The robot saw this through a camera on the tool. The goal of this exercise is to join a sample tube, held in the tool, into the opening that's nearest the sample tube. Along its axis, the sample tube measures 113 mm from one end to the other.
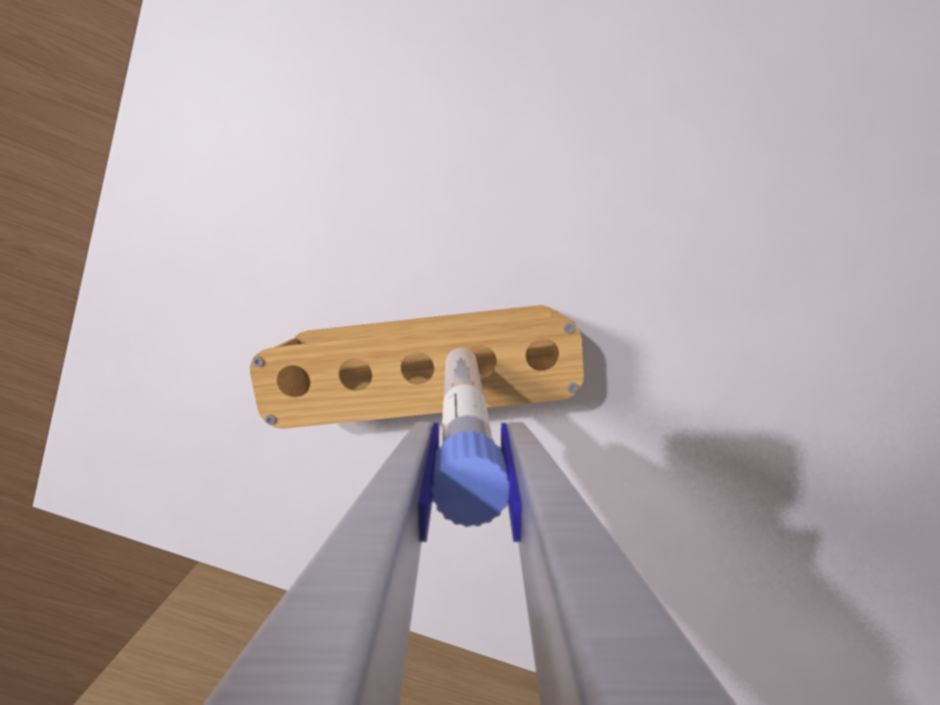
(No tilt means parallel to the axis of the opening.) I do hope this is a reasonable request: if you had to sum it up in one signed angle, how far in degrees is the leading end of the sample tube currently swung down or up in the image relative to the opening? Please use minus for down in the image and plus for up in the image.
+1.8°

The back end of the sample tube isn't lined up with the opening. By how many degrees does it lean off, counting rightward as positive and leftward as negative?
+2.1°

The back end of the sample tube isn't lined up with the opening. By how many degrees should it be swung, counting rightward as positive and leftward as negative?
-2.1°

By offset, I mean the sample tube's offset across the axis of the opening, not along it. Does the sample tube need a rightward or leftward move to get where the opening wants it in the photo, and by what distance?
Rightward, 8.6 mm

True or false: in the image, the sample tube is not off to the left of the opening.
False

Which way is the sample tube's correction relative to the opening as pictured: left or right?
Right
